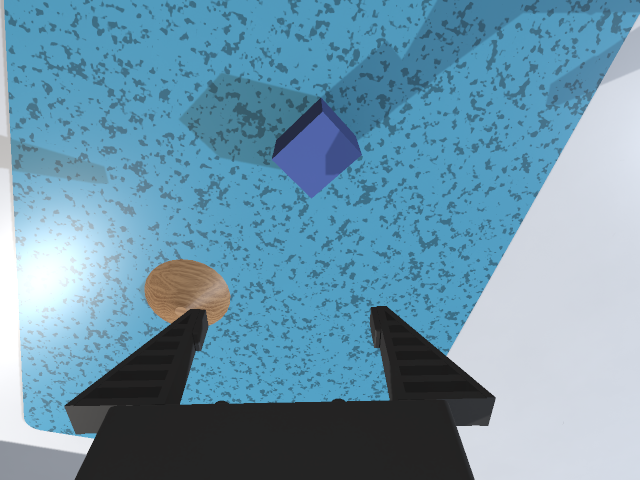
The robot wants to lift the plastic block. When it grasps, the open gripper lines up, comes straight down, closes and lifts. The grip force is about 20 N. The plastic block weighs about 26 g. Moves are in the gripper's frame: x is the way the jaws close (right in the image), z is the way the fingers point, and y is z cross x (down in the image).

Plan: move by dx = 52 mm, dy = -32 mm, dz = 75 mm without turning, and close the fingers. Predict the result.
A finger hits the plastic block on the way in.

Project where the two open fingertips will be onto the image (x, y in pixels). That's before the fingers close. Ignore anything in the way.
(328, 178) and (454, 176)

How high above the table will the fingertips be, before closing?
14 mm

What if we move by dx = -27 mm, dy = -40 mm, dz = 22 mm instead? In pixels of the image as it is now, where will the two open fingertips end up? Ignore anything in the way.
(139, 207) and (302, 205)

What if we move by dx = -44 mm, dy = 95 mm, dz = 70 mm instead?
(180, 366) and (283, 364)

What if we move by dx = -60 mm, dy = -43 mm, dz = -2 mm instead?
(21, 229) and (209, 226)

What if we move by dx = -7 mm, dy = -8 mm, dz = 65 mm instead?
(216, 227) and (342, 226)
